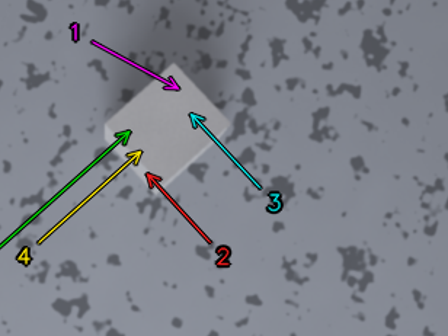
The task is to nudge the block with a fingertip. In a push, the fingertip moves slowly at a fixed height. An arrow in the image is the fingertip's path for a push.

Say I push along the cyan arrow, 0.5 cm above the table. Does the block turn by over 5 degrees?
Yes
